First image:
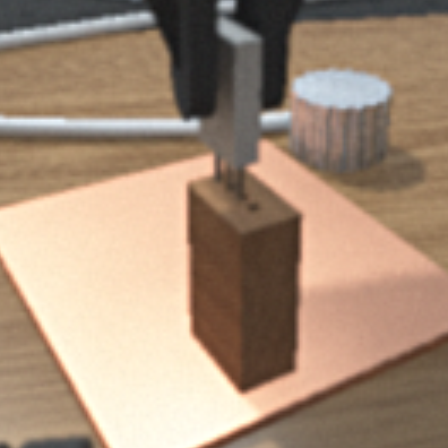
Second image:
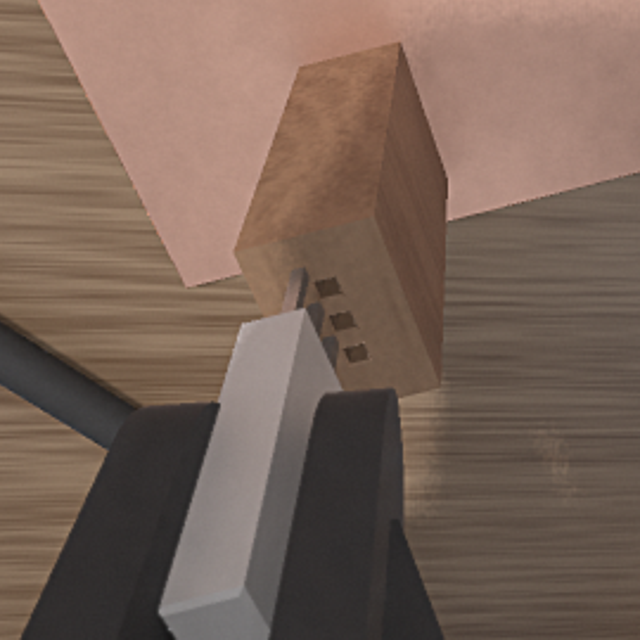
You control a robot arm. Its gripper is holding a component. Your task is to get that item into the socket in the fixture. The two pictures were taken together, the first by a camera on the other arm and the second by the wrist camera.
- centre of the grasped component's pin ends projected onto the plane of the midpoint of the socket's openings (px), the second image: x=317, y=303

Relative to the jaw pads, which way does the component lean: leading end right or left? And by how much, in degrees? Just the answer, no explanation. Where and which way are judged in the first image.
0°

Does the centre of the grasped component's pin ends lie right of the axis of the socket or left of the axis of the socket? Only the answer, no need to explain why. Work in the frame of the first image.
left

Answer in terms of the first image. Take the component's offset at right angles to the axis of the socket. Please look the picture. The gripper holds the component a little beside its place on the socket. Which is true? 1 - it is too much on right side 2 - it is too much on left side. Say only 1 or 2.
2

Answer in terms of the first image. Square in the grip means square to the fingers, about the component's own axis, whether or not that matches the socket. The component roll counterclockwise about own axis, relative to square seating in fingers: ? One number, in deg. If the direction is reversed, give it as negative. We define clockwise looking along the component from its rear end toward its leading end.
13
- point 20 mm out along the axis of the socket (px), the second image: x=301, y=559
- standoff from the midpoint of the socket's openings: 0.5 mm
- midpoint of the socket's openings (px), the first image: x=242, y=197
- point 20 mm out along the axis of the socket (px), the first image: x=243, y=80
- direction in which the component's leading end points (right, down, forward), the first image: [-0.03, 0.92, 0.39]
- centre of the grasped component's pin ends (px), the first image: x=228, y=189
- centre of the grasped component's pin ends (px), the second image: x=316, y=308
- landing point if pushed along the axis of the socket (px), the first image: x=228, y=192
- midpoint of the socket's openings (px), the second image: x=342, y=323

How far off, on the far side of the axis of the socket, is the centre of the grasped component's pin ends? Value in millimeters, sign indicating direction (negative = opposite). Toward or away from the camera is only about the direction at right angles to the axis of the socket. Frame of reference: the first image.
1.5

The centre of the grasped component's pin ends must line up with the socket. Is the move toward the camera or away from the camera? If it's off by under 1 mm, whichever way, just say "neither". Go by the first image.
toward

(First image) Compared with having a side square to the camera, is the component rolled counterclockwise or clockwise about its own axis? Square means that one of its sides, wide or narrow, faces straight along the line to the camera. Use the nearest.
counterclockwise
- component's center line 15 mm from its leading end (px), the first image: x=228, y=104

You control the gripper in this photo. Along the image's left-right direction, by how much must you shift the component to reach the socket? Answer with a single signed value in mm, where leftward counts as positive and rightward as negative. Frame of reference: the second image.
-2.2 mm

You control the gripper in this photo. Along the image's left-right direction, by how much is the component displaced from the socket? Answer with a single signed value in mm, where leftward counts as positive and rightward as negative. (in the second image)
+2.2 mm

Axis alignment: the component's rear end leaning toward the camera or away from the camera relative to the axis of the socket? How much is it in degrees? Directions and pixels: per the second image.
0°
